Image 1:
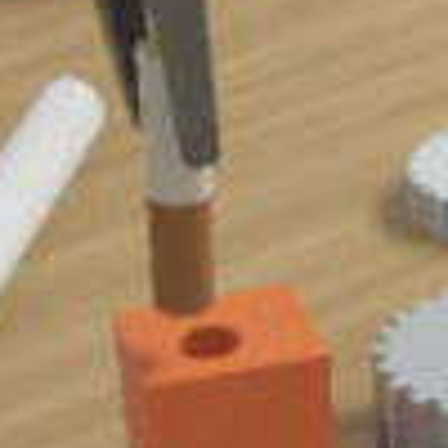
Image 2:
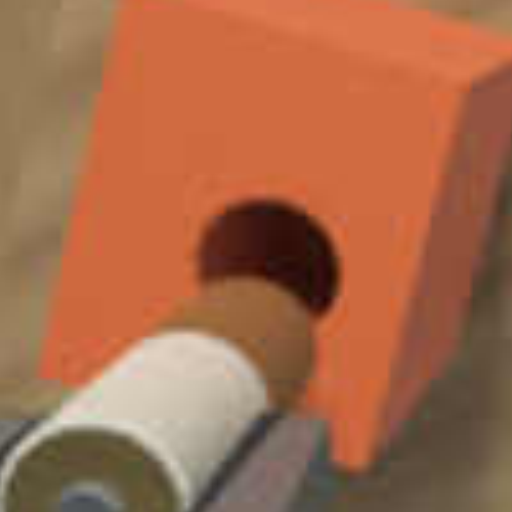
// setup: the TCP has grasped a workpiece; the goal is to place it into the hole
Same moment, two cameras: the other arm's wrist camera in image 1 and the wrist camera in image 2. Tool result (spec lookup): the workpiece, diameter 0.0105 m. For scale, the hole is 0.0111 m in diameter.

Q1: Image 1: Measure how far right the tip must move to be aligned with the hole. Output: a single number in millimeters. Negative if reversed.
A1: +3

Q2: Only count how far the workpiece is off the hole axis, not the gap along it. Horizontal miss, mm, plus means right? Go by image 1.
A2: -3 mm

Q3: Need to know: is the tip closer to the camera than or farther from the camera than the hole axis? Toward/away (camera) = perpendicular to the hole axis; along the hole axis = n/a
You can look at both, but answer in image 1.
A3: Closer

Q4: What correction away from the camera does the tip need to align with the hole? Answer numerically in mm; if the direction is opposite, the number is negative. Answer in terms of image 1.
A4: +2

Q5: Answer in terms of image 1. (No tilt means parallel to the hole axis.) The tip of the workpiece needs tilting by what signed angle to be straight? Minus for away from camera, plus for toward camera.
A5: +3°

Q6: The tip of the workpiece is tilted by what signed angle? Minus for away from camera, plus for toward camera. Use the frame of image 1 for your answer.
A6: -3°
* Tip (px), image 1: [184, 302]
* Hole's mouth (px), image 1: [206, 341]
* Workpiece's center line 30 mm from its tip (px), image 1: [176, 133]
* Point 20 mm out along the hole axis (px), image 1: [198, 232]
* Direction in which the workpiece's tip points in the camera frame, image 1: [0.01, 0.71, 0.70]
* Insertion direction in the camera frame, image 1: [0.05, 0.75, 0.66]
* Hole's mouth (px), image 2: [266, 273]
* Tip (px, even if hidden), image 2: [247, 346]
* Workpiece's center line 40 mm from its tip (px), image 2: [111, 492]
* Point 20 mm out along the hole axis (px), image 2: [194, 324]
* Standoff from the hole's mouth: 9 mm
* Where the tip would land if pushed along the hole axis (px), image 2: [276, 323]
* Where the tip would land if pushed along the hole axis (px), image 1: [188, 349]

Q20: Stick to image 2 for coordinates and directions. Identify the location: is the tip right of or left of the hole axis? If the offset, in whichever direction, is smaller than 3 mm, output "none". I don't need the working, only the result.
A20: none
